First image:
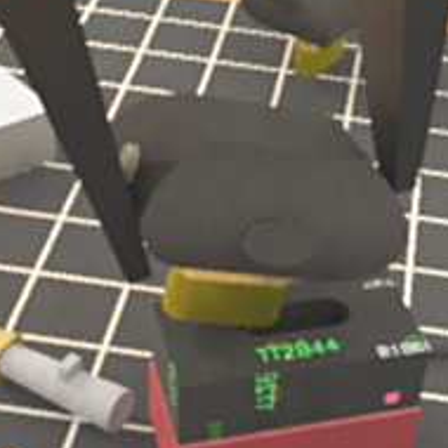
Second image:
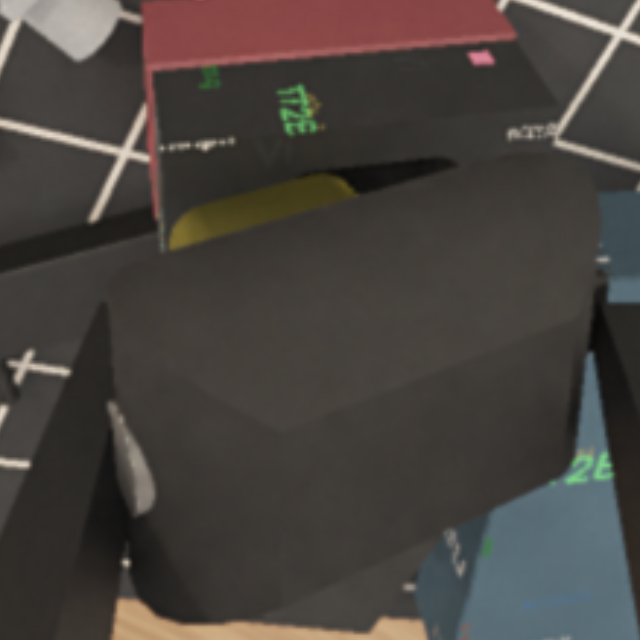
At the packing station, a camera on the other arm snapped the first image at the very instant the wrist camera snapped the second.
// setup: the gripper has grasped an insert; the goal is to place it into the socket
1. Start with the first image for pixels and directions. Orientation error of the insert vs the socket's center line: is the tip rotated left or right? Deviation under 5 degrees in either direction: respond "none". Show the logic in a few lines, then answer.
Tip at (219, 313)
30 mm back along its center line: (253, 197)
If it were straight, that would be at (224, 206)
The difference has a component of 27.9 px right
At about 4.7 px/mm, that's 27.9 / 4.7 = 5.9 mm
Its back end leans asin(5.9 / 30) = 11° that way, so its tip points left
Answer: Left
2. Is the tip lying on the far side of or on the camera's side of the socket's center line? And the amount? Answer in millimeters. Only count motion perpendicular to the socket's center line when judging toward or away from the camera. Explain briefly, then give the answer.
The first image: tip at (219, 313), socket at (293, 316)
The second image: tip at (259, 217), socket at (374, 191)
Let g be the gap along the axis, d the offset away from the first image's camera, and s the offset to the right in the first image
s ≈ -17.1 mm
In the first image it looks -1.0 mm out along the axis: 0.75 g + 0.66 d + 0.03 s = -1.0
In the second image it looks -2.5 mm out along the axis: 0.68 g - 0.58 d + 0.45 s = -2.5
Solving: g = 3.6 mm, d = -4.8 mm
Answer: Camera's side, 4.8 mm
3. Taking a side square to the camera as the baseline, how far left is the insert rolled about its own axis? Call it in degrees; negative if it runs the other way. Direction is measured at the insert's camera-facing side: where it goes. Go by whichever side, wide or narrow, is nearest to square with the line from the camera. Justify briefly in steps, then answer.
Across its tip, its midline runs from (164, 308) to (271, 317)
Square to the camera, that would run from (164, 296) to (273, 329)
So it's rolled about 23° right
Answer: -23
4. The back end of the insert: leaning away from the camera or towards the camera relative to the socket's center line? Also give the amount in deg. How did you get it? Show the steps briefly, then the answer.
If it were straight, the insert would be seen about 49° from end-on
It's seen about 60° from end-on
Its back end leans 60 - 49 = 11° away from the camera, so its tip points towards the camera
Answer: Away, 11 degrees
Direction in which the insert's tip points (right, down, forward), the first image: [-0.29, 0.83, 0.48]
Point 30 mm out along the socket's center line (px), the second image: (433, 350)
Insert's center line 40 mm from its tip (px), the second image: (401, 411)
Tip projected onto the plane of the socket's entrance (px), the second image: (255, 201)
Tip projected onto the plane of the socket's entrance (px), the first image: (218, 324)
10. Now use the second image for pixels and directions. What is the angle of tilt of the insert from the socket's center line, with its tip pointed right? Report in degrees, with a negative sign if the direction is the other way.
-16
